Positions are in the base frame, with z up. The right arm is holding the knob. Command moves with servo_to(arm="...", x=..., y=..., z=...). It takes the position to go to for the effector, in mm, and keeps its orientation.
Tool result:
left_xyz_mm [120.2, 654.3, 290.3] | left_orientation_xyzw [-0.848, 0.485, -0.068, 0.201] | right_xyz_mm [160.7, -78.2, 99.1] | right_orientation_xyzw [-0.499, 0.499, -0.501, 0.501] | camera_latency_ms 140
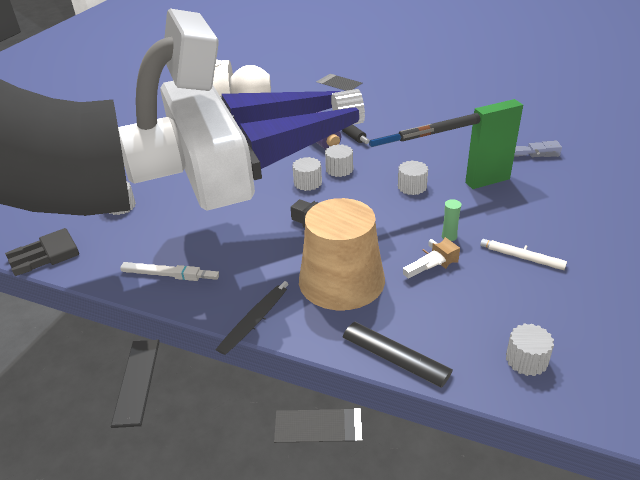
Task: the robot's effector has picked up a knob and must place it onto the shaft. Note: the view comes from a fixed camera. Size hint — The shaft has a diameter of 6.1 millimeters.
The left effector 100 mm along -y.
servo_to(arm="left", x=120.2, y=554.3, z=290.3)
